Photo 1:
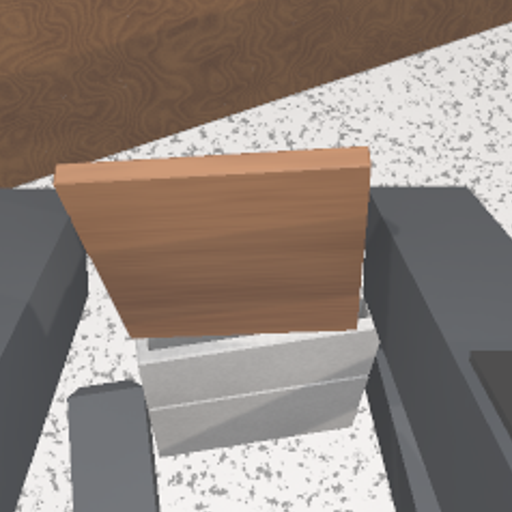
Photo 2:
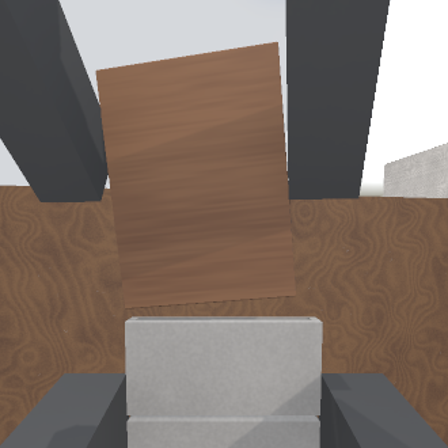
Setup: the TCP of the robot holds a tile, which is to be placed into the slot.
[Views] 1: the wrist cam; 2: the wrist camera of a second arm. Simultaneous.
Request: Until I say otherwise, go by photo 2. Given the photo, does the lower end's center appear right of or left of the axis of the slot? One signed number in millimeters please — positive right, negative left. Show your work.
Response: Lower end at [209, 302], slot at [223, 318]
Gap along the axis ≈ 3.4 mm
Pushed straight in, it lands at [209, 319]
Its miss has a component of 14.1 px left
Scale that way ≈ 5.01 px/mm
Offset = 14.1 / 5.01 = 2.8 mm
Final answer: -2.8

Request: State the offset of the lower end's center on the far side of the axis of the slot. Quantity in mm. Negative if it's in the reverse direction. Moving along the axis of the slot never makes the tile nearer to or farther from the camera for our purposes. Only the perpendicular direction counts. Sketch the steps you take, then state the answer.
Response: Photo 2: lower end at [209, 302], slot at [223, 318]
Photo 1: lower end at [242, 326], slot at [258, 323]
Let g be the gap along the axis, d the offset away from photo 2's camera, and s the offset to the right in photo 2
s ≈ -2.8 mm
In photo 2 it looks 3.2 mm out along the axis: 0.99 g + 0.11 d = 3.2
In photo 1 it looks -0.6 mm out along the axis: 0.42 g + 0.88 d + 0.22 s = -0.6
Solving: g = 3.4 mm, d = -1.6 mm
Final answer: -1.6

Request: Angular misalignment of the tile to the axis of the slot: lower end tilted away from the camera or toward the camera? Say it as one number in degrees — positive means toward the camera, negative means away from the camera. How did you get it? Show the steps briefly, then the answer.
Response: If it were straight, the tile would be seen about 85° from end-on
It's seen about 83° from end-on
Its back end leans 85 - 83 = 2° toward the camera, so its lower end points away from the camera
Final answer: -2

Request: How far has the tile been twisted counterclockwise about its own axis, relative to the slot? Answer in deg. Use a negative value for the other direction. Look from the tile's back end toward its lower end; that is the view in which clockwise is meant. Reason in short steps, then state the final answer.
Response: Across its lower end, its midline runs from [127, 308] to [296, 295]
Matched to the slot, that would run from [123, 310] to [295, 294]
So it's rolled about 9° clockwise
Final answer: -9

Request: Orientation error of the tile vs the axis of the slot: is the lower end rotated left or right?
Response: right

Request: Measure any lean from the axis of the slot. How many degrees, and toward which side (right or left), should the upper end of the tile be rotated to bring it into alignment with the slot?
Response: 5° to the right
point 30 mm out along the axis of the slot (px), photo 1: [263, 221]
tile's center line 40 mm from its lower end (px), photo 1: [214, 189]
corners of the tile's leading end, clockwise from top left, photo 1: [132, 322], [355, 314], [357, 330], [131, 339]
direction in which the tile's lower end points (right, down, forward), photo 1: [0.12, 0.60, 0.79]
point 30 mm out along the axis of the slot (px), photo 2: [223, 164]
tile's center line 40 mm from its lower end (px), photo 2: [188, 88]
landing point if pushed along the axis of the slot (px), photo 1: [242, 336]
